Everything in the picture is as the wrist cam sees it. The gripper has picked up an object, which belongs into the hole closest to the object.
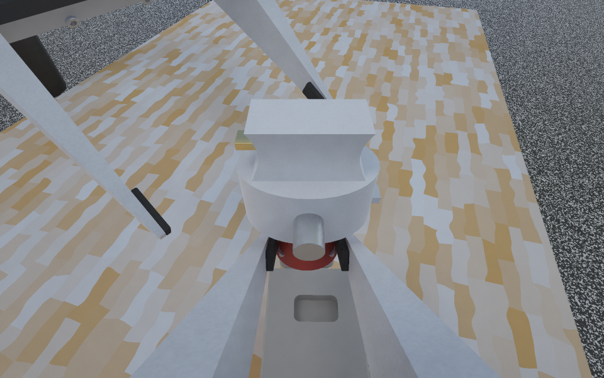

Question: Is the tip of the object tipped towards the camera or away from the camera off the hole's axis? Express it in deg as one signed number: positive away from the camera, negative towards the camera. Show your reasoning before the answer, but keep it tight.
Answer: If it were straight, the object would be seen about 31° from end-on
It's seen about 31° from end-on
Its tail end leans 31 - 31 = 0°
Answer: 0

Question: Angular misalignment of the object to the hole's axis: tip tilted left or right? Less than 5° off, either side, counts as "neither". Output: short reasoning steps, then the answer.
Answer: Tip at [306, 255]
50 mm back along its center line: [308, 152]
If it were straight, that would be at [308, 152]
The difference has a component of 0.0 px right
At about 3.88 px/mm, that's 0.0 / 3.88 = 0.0 mm
Its tail end leans asin(0.0 / 50) = 0° that way
Answer: neither

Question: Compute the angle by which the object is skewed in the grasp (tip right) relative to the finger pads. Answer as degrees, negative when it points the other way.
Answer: 0

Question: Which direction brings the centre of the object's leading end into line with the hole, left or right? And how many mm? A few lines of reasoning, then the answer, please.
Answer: Tip at [306, 255], hole at [315, 308]
Gap along the axis ≈ 48.3 mm
Pushed straight in, it lands at [305, 307]
Its miss has a component of 10.5 px left
Scale that way ≈ 2.02 px/mm
Offset = 10.5 / 2.02 = 5.2 mm
Answer: right, 5.2 mm
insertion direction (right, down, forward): [0.00, 0.68, 0.74]
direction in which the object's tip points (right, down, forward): [0.00, 0.68, 0.74]
